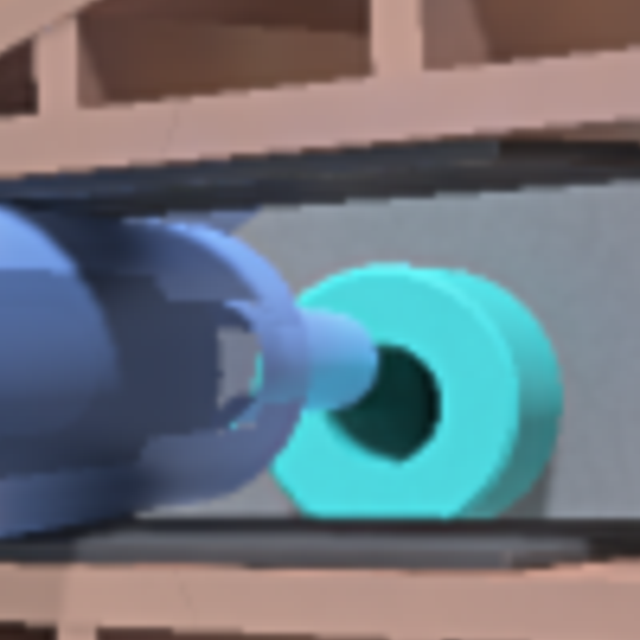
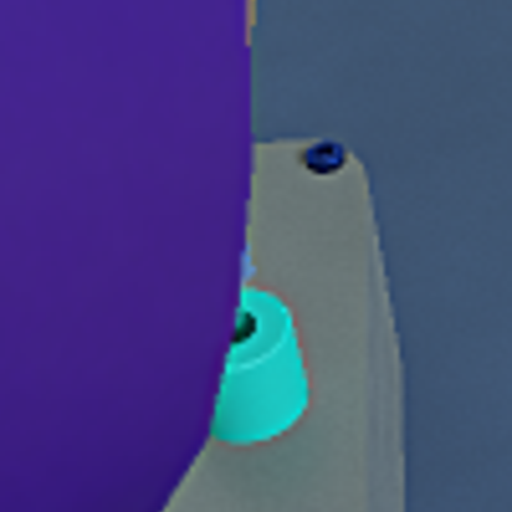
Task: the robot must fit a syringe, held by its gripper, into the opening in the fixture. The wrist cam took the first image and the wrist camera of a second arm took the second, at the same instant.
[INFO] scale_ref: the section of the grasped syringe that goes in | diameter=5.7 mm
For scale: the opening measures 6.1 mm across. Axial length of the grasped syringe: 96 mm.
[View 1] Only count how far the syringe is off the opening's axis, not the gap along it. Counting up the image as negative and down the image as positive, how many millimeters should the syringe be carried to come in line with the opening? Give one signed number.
+2.2 mm
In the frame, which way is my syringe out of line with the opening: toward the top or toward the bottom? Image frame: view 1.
top
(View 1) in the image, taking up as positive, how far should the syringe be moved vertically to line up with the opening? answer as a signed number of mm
-2.2 mm
